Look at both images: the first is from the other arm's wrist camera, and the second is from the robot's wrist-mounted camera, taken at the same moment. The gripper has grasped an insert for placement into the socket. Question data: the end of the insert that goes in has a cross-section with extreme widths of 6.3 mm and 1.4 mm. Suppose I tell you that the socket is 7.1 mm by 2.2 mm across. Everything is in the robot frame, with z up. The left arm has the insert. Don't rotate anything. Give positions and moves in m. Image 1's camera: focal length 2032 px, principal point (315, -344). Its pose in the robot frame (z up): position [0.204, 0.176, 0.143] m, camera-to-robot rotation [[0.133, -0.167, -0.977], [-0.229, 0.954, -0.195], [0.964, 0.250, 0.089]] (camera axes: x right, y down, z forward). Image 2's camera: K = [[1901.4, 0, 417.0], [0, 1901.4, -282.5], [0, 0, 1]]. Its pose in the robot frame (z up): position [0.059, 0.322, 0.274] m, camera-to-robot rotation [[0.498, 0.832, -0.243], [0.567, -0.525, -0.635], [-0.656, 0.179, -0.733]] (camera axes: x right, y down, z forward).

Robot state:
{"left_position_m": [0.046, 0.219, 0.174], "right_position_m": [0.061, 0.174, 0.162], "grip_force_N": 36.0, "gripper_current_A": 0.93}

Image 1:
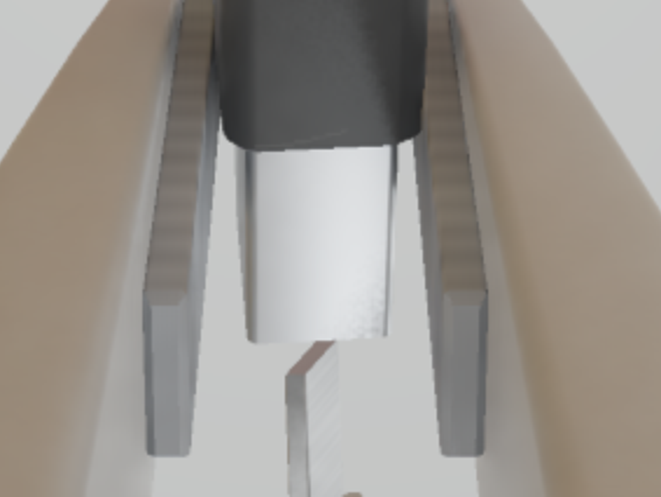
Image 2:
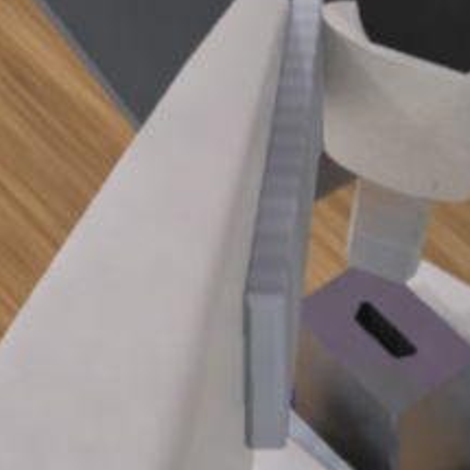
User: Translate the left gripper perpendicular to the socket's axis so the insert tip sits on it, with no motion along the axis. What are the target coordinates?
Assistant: [0.046, 0.219, 0.174]

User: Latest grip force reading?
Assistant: 36.0 N

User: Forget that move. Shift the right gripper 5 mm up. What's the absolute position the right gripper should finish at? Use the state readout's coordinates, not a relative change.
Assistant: [0.061, 0.174, 0.167]
